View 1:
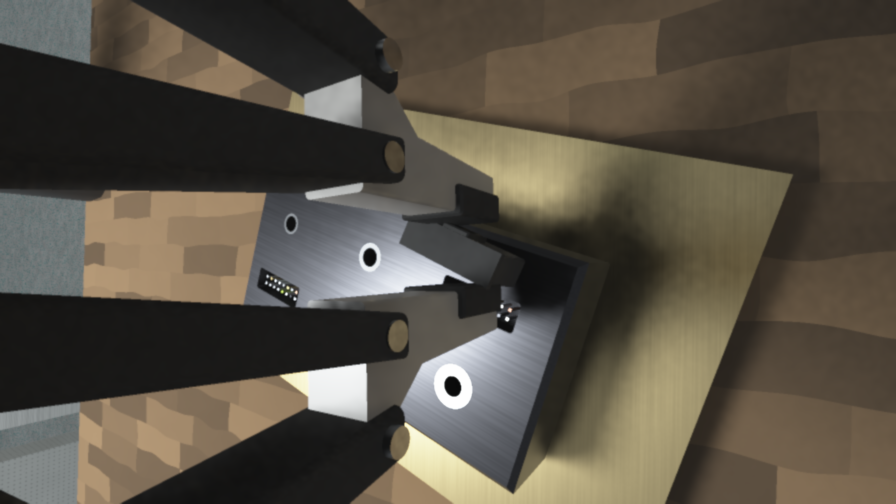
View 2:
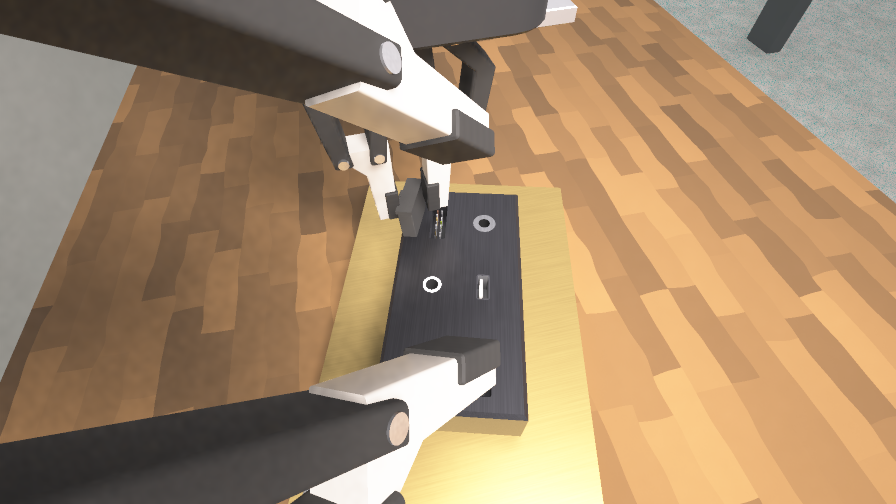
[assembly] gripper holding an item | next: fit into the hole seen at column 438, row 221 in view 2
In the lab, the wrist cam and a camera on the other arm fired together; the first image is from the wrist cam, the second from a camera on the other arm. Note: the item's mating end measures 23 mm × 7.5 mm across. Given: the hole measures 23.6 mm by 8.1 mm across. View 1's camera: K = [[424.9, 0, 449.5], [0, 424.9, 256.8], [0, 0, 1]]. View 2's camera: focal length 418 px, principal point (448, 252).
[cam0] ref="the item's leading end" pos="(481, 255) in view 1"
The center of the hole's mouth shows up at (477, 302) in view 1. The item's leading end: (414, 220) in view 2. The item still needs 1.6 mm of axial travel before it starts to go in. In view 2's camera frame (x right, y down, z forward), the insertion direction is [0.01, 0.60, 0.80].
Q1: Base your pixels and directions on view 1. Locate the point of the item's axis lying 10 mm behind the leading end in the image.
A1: (464, 252)
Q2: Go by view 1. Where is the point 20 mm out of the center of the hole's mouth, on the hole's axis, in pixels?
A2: (434, 309)
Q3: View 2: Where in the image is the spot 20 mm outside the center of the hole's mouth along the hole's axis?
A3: (437, 194)
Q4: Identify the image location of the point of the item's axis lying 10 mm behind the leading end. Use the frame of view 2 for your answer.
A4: (411, 207)
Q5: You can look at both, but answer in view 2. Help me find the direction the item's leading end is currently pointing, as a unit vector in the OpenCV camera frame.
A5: [0.09, 0.64, 0.76]
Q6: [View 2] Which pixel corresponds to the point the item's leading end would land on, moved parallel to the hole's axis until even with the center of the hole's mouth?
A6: (415, 222)
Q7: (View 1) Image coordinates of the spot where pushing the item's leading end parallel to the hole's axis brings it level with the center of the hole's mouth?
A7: (484, 255)
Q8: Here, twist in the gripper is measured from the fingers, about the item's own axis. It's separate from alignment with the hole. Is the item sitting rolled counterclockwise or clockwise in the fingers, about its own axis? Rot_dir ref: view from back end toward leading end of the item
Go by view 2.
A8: clockwise
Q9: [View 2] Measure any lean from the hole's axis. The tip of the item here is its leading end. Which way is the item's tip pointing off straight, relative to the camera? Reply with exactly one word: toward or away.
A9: toward
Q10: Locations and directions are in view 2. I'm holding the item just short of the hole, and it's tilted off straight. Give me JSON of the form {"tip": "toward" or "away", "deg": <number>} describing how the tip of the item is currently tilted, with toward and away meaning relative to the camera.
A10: {"tip": "toward", "deg": 3}
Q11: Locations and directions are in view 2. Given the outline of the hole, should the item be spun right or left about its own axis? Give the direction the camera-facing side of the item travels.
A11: right
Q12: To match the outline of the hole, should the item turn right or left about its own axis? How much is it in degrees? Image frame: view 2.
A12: 6° right
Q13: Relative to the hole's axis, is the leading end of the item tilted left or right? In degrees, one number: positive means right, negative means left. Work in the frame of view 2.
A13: 4
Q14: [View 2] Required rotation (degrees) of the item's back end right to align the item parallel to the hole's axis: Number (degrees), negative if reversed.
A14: 4
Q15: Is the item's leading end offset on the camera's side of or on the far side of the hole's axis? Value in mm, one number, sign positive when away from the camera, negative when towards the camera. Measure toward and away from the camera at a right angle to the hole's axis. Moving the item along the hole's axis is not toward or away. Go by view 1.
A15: -3.0
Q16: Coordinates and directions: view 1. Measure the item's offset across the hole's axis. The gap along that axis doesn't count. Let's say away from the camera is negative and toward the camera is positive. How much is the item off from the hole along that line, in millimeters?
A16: +3.0 mm
